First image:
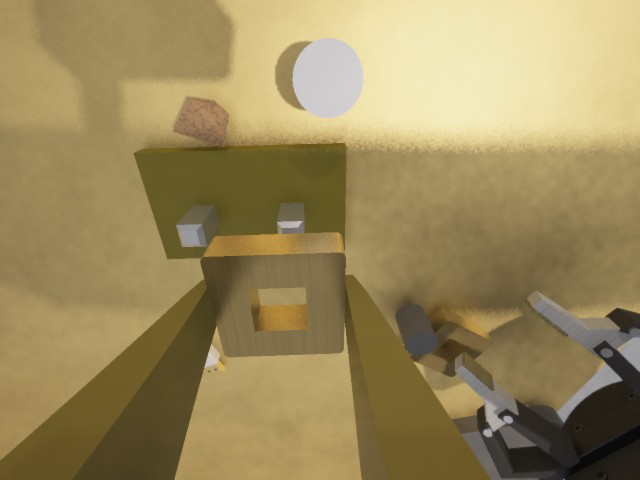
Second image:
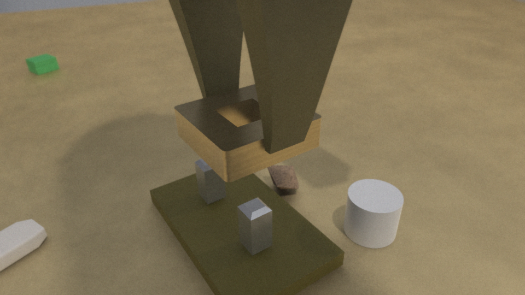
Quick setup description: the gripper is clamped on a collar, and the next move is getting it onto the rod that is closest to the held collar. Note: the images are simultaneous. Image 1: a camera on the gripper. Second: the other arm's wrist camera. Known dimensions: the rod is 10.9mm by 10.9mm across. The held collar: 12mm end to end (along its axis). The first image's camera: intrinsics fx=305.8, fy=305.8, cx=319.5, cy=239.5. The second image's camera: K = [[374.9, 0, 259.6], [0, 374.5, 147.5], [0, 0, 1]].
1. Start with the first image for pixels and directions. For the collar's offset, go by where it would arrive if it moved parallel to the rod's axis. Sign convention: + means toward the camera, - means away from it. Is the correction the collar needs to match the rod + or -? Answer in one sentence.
The correction is +.
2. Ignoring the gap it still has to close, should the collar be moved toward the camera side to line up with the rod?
Yes
